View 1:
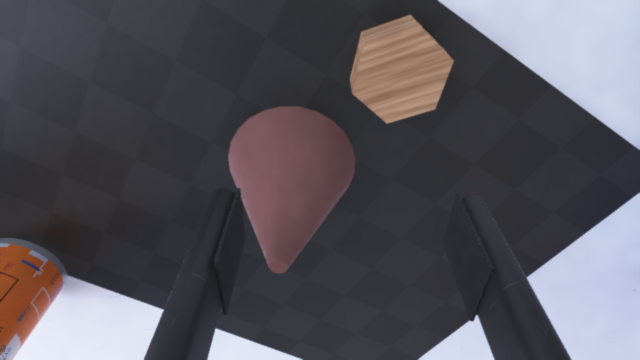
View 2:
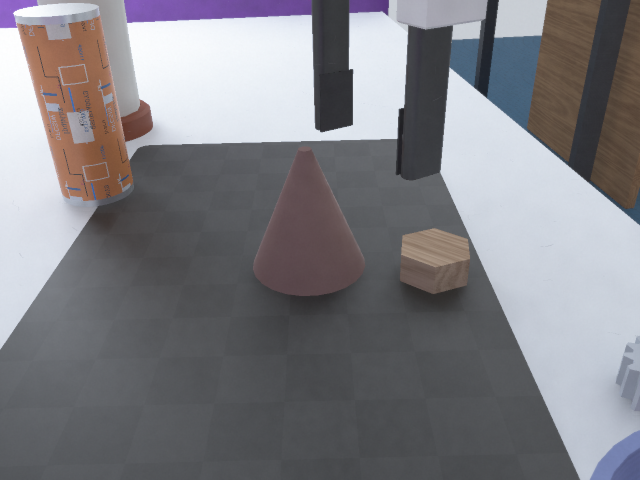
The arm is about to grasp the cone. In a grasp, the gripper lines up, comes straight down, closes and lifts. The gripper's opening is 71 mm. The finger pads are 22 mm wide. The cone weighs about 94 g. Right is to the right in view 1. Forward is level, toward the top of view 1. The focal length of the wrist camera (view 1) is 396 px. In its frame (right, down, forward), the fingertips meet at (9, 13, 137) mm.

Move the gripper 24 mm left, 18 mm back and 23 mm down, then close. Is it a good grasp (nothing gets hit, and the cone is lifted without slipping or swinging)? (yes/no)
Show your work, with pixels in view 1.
Open fingertips: (200, 212) and (369, 217)
Their height above the table: 54 mm
Way in: clear.
The fingers overlap it by 21 mm from their tips.
Width at the pads: 23 mm
Once gripped, the pads press on it about 20° from head-on.
Weight: about 94 g
Center of mass: (289, 187), 5 mm horizontally from the middle of where it's gripped
The pads can hold that.
Answer: yes

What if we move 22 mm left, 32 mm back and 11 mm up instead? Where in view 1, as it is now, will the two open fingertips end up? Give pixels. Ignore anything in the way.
(186, 299) and (379, 304)

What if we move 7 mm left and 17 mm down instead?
(231, 186) and (417, 191)

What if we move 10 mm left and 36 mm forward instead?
(195, 118) and (436, 124)

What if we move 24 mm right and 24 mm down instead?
(313, 176) and (493, 181)
